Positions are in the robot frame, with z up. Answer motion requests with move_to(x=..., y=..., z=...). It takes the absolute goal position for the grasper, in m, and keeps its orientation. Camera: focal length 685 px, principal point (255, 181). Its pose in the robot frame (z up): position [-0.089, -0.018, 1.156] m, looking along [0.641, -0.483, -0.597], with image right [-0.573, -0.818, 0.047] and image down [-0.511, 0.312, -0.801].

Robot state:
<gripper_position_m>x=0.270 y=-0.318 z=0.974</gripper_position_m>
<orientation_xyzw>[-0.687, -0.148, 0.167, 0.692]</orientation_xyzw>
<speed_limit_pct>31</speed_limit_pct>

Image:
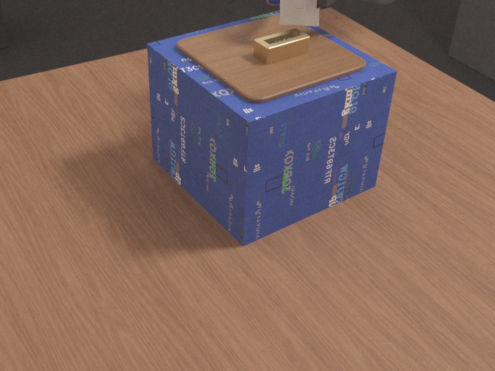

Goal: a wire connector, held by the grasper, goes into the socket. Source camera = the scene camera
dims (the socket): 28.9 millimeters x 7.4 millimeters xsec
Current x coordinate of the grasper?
0.270 m
